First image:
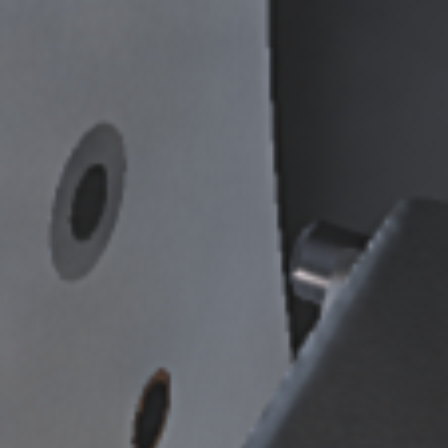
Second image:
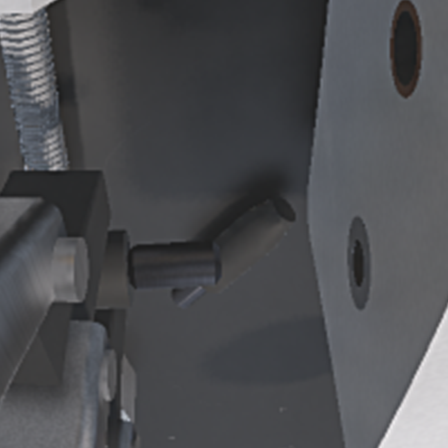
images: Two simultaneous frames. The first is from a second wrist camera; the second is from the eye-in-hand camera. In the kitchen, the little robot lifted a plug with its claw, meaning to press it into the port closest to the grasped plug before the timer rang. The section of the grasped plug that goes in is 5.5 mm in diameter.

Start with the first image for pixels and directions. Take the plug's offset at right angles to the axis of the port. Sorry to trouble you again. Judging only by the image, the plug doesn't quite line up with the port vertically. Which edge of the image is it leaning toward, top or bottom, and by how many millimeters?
Top, 0.8 mm

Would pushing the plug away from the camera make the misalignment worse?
Yes

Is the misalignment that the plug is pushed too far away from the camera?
Yes
